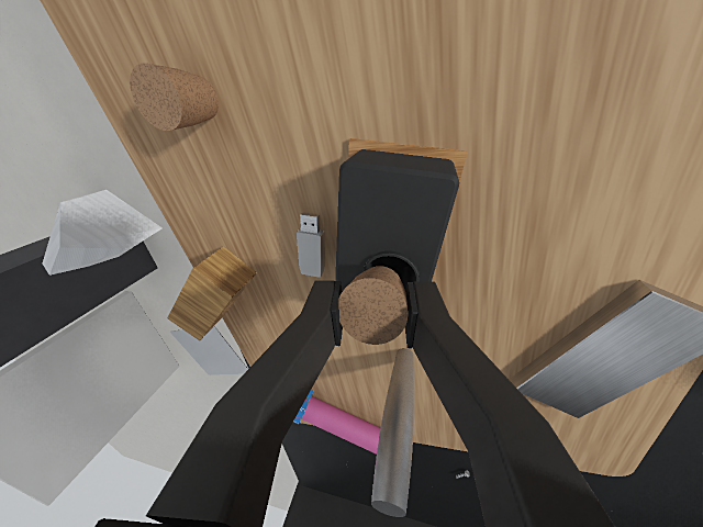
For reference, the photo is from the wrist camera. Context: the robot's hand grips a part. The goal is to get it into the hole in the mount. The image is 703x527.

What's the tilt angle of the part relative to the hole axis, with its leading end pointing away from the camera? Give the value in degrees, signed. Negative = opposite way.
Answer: 18

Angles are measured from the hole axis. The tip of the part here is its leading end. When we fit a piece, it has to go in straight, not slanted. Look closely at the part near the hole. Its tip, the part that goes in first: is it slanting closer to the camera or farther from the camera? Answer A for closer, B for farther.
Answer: B

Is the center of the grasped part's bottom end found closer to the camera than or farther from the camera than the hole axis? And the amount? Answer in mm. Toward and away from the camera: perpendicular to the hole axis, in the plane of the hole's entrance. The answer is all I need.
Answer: Farther, 0.9 mm

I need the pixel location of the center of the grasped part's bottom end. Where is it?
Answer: (380, 286)

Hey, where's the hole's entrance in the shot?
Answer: (390, 278)

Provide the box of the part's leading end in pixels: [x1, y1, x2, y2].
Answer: [359, 266, 402, 307]

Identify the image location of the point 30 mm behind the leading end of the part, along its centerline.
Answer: (372, 310)

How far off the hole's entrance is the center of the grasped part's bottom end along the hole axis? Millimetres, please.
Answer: 8.2 mm

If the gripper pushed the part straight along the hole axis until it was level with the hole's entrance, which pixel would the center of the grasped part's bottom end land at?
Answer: (382, 277)

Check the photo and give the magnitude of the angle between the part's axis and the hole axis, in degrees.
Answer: 18 degrees
